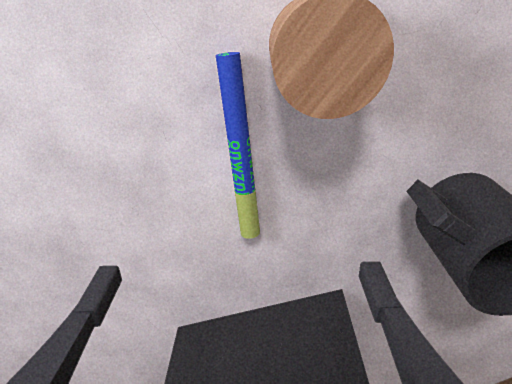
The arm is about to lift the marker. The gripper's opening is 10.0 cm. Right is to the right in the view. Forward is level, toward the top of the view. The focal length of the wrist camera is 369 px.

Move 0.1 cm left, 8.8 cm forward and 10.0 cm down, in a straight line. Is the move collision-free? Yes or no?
No

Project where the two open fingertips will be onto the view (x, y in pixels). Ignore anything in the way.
(150, 26) and (333, 21)

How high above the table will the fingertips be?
3.9 cm

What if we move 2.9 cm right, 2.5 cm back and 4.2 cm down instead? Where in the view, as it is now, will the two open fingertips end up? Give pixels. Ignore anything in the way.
(205, 258) and (387, 255)

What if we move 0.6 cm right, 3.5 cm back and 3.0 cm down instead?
(161, 287) and (347, 284)

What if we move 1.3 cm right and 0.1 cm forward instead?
(151, 271) and (390, 267)

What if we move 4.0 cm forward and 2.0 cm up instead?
(79, 216) and (391, 210)
